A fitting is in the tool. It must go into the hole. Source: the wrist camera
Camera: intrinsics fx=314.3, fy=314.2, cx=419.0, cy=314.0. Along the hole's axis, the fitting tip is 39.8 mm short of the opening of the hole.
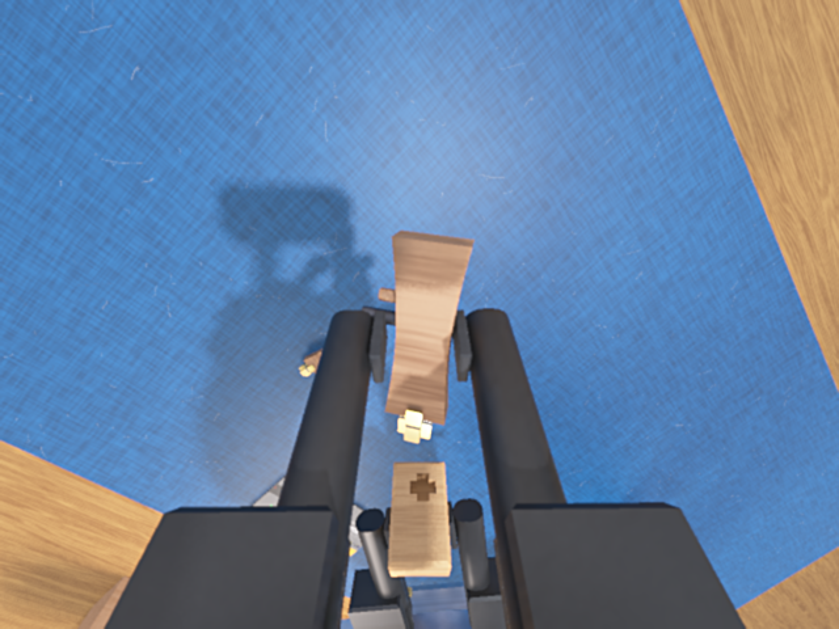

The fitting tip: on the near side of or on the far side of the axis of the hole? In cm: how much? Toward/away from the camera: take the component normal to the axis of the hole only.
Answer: far side, 0.06 cm

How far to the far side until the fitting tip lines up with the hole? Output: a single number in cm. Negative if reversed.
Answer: -0.06

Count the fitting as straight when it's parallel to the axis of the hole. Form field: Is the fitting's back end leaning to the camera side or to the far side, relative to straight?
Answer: The back end leans 15° to the far side.

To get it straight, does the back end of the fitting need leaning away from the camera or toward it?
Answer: Toward the camera

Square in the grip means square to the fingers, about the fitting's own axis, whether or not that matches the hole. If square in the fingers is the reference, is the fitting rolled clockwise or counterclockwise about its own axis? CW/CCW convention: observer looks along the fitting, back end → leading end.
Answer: clockwise

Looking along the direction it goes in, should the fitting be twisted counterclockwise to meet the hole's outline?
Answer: Yes.

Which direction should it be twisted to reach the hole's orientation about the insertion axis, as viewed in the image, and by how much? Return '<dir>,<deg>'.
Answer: counterclockwise,14

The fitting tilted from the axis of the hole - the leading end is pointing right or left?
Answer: left

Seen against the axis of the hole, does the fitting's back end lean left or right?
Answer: right

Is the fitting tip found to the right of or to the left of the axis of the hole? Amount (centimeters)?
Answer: left, 0.21 cm

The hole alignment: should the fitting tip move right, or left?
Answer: right
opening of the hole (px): x=422, y=486
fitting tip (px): x=415, y=430
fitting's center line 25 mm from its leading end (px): x=422, y=355
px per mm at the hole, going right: 2.8
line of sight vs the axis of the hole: 19 deg
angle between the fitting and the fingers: 105 deg
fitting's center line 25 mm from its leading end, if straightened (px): x=413, y=374
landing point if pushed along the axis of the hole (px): x=417, y=484
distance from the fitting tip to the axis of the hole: 0.22 cm
